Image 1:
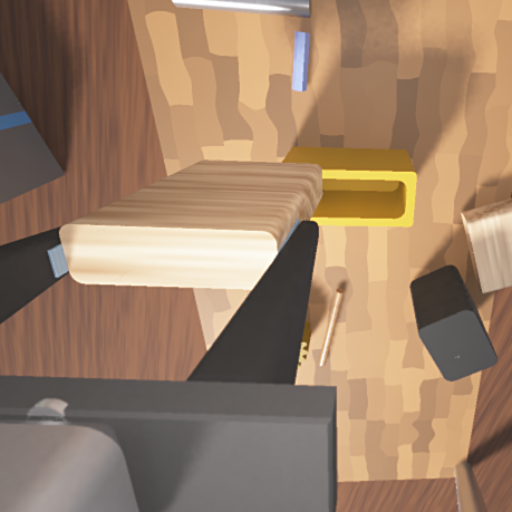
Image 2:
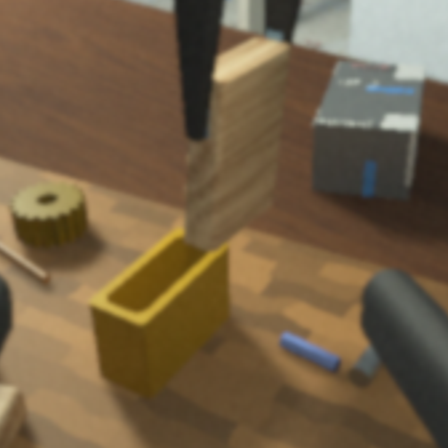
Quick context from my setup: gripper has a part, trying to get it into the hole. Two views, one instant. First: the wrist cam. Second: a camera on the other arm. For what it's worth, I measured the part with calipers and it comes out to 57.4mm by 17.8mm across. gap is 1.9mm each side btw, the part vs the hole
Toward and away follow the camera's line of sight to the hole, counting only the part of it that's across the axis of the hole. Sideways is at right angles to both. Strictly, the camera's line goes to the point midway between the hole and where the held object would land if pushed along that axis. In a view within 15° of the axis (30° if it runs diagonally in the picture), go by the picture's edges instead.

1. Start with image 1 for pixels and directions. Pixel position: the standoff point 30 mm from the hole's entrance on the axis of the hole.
(343, 224)
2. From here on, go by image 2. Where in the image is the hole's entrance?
(161, 271)
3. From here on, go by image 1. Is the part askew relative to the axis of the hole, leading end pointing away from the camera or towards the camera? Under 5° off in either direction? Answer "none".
none
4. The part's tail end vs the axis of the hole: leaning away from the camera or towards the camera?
towards
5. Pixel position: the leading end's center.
(261, 180)
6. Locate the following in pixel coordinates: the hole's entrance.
(346, 199)
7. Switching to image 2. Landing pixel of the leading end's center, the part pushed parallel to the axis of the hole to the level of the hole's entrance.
(230, 237)
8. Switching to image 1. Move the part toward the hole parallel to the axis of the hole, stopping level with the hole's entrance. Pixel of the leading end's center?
(266, 173)
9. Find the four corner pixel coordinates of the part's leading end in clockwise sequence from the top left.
(197, 159), (322, 164), (322, 200), (202, 196)
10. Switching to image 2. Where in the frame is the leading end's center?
(229, 220)
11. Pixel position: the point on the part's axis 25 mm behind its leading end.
(233, 173)
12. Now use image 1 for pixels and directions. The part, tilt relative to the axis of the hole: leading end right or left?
right
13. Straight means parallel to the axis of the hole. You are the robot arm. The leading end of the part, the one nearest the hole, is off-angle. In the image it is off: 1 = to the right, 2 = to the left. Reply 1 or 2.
1
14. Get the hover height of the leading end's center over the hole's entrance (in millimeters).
10.0
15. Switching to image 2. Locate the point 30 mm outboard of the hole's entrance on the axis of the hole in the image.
(157, 215)
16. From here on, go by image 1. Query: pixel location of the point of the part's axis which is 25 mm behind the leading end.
(242, 196)
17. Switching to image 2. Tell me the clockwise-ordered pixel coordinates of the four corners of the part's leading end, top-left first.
(180, 240), (244, 191), (275, 201), (213, 253)
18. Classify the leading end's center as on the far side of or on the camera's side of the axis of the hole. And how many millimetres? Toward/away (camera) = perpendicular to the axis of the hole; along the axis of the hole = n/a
25.2 mm to the far side
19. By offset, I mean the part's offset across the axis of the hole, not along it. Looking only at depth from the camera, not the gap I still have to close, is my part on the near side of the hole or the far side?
It's on the far side.
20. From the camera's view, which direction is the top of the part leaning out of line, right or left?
Right
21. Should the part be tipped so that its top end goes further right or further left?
left
